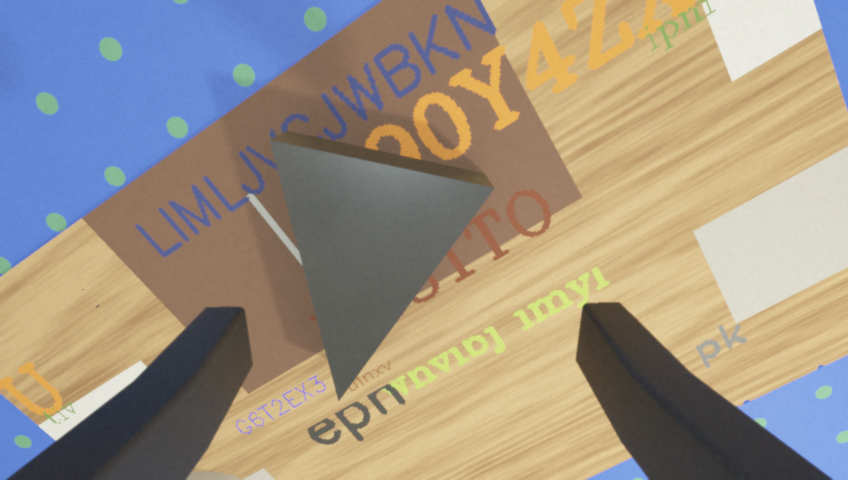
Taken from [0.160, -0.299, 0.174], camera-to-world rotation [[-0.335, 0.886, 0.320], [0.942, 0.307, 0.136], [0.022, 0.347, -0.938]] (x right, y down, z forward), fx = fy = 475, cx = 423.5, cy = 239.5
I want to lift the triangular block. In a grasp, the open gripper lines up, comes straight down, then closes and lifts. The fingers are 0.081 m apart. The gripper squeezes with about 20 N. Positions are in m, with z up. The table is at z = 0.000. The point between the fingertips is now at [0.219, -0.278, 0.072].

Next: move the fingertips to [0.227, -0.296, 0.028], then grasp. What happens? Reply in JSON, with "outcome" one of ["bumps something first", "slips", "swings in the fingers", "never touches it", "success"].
{"outcome": "never touches it"}

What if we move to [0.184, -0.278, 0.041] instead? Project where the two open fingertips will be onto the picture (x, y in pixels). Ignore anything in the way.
[310, 179] and [596, 177]
